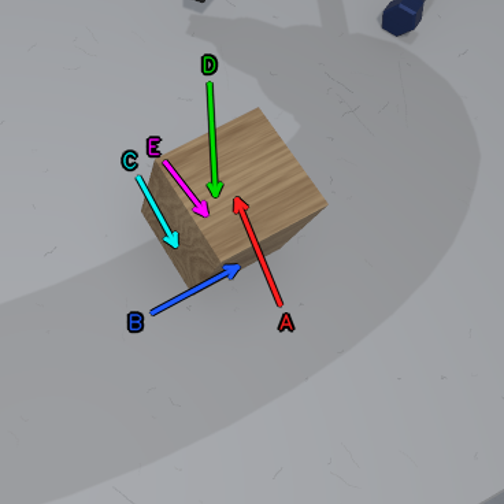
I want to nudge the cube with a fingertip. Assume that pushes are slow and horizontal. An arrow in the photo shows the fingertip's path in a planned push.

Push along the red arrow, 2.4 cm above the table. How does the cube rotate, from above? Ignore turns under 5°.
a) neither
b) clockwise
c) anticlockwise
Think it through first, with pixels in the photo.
The push goes from (280, 304) to (236, 199).
In the photo, it goes mostly up.
The center of mass is at (223, 208). Projected to the push's height, it's at (220, 212).
The push's line passes right of the center of mass.
Pushing up, right of the center of mass, turns it counterclockwise.
Answer: c
